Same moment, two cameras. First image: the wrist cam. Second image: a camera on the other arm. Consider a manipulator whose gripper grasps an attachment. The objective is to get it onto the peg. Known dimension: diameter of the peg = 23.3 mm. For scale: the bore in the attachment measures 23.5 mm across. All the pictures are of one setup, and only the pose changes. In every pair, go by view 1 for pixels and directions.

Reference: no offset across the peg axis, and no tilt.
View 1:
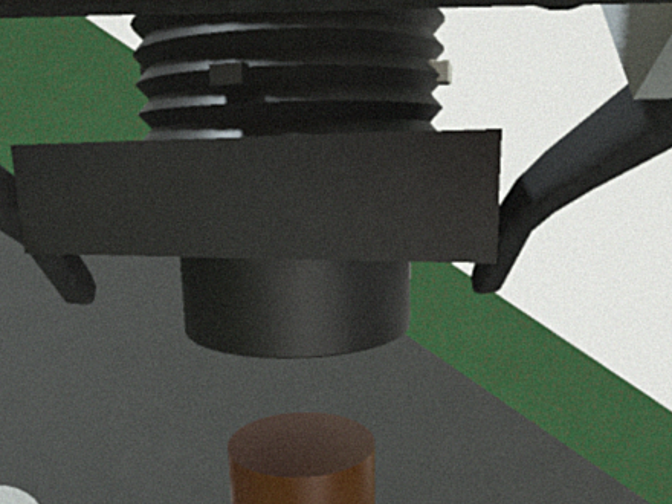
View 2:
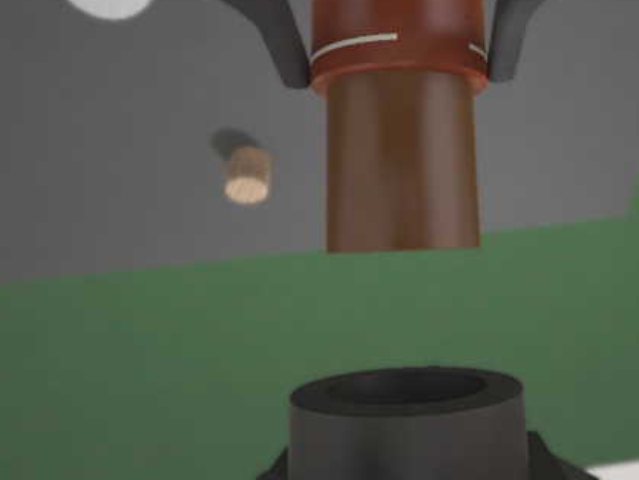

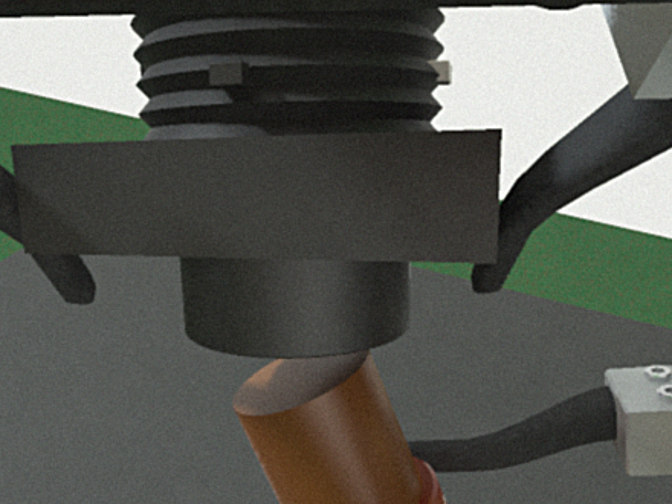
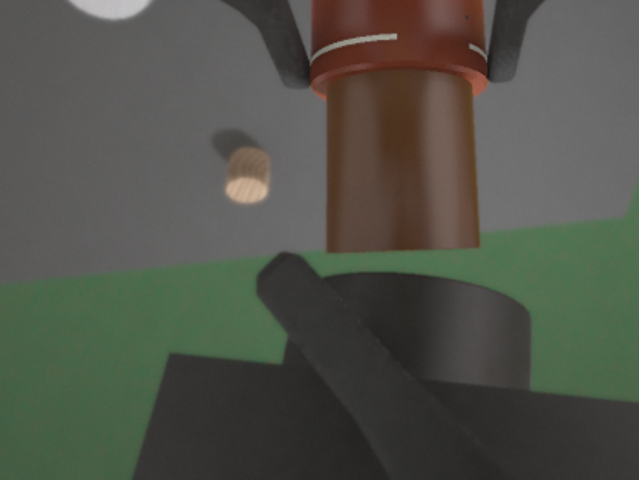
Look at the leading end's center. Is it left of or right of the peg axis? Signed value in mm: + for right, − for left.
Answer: 2.8
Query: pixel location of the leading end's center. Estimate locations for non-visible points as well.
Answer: (297, 324)
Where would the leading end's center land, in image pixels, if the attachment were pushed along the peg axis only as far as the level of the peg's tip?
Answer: (318, 371)
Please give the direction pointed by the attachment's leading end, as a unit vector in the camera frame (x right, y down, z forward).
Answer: [0.02, 0.97, 0.24]

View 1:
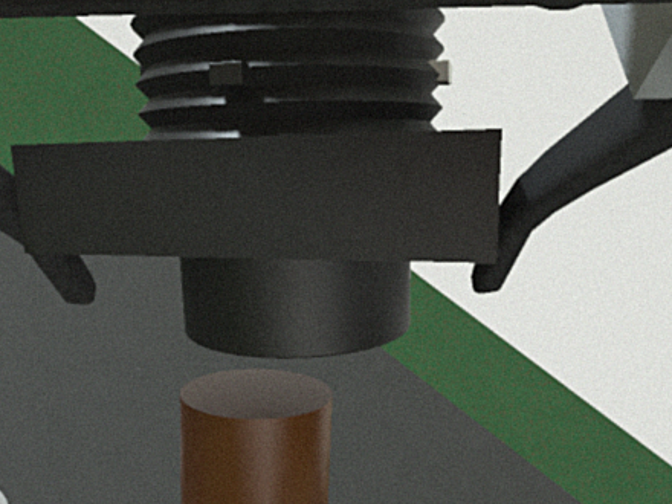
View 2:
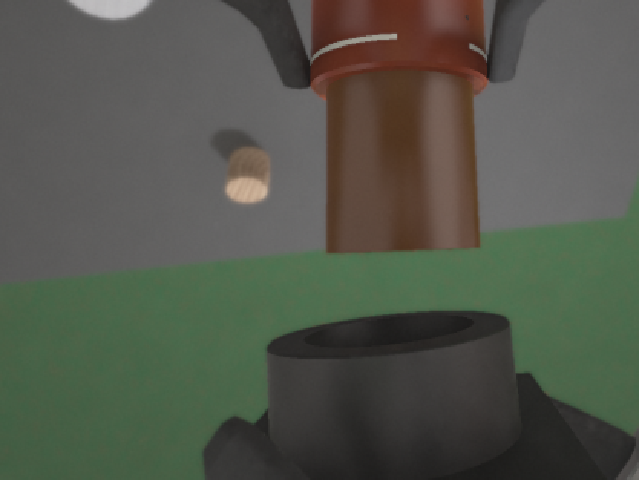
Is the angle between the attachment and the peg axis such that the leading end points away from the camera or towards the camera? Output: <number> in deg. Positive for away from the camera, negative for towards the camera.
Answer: 2
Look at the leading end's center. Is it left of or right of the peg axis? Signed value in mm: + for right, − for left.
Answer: 6.0
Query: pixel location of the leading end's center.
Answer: (297, 324)
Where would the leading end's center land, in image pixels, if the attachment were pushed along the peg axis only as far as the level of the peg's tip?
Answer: (295, 391)
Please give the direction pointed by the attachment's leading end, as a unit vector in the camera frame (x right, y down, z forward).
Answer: [0.02, 0.97, 0.24]

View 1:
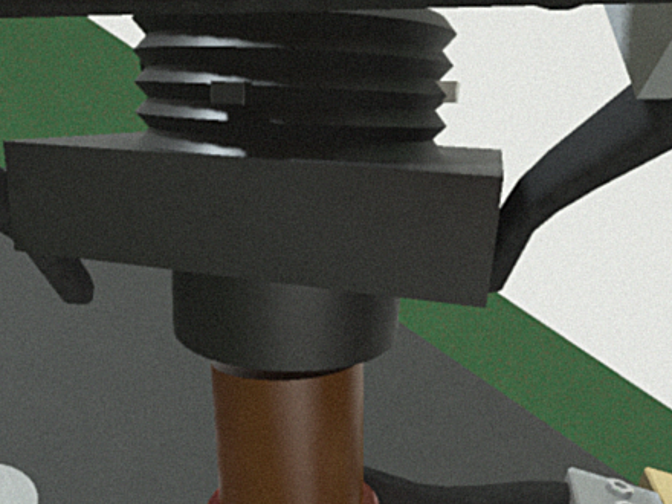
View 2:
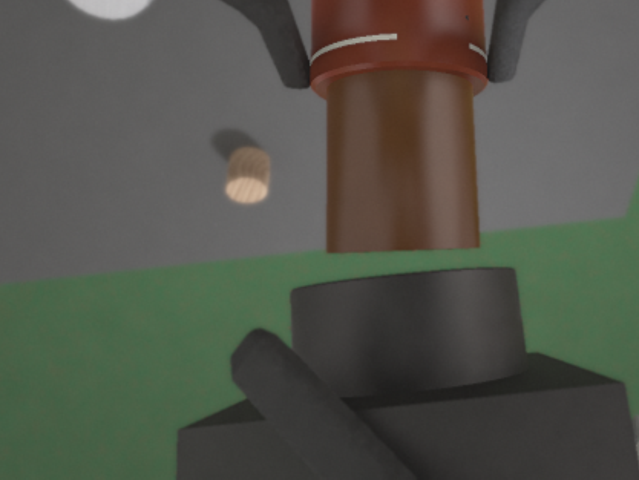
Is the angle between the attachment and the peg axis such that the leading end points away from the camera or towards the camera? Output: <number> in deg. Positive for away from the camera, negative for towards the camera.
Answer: 5
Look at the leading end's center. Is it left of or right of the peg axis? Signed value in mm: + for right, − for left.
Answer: 0.0
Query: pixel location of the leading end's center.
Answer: (285, 327)
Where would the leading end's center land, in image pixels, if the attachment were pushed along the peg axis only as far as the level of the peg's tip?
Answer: (286, 354)
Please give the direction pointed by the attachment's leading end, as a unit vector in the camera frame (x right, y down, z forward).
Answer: [-0.04, 0.95, 0.31]

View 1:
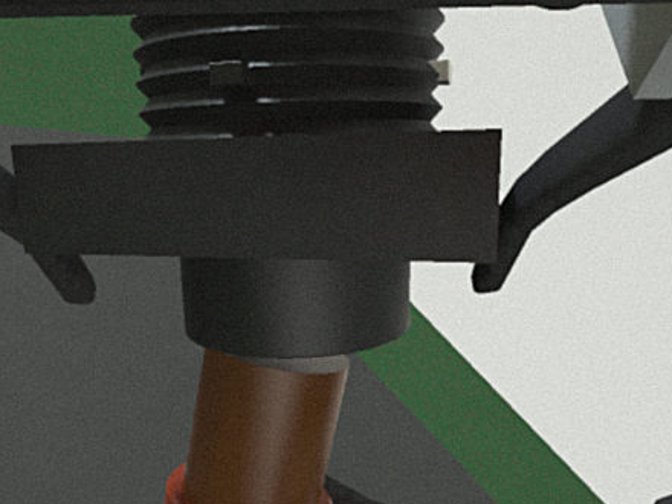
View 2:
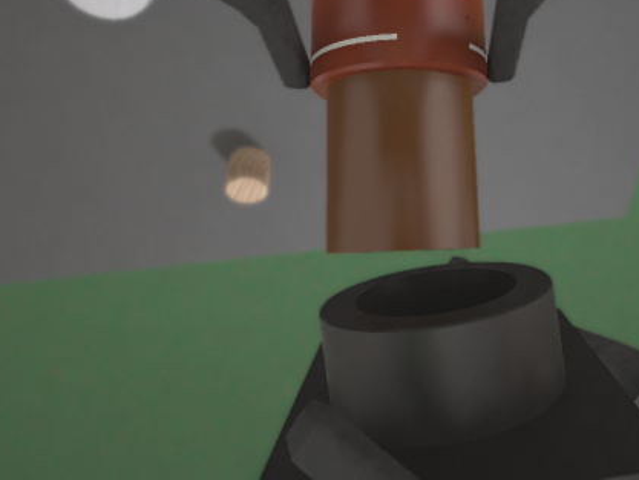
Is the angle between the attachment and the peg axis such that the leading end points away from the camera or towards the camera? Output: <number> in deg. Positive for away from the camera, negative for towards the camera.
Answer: 3
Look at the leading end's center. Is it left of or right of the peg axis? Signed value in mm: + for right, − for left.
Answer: 2.2
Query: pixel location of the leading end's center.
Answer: (297, 324)
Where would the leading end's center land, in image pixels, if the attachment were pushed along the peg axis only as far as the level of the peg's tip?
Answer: (290, 359)
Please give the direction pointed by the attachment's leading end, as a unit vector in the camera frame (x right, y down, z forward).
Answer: [0.02, 0.97, 0.24]
